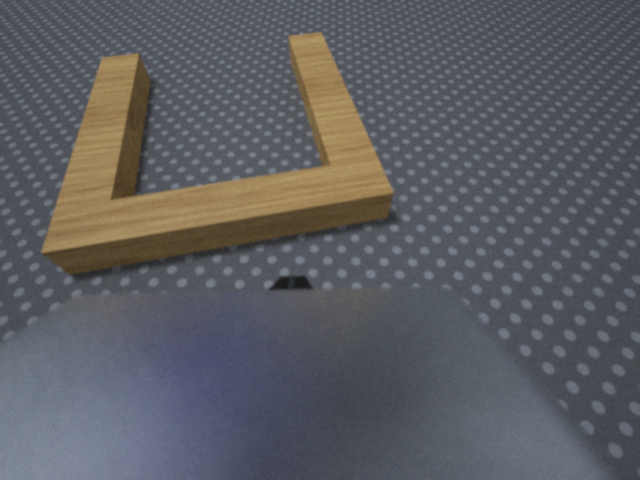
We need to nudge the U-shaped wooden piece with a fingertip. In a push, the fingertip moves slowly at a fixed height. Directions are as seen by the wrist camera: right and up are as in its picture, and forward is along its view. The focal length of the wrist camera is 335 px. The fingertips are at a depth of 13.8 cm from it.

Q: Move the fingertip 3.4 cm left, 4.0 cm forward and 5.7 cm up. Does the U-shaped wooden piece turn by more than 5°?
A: No

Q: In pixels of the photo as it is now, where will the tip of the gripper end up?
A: (236, 166)

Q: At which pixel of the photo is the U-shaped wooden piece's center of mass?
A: (225, 144)

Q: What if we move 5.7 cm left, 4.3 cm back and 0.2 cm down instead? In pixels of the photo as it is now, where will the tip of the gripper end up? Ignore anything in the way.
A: (83, 309)

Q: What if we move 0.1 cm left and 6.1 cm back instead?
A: (269, 319)
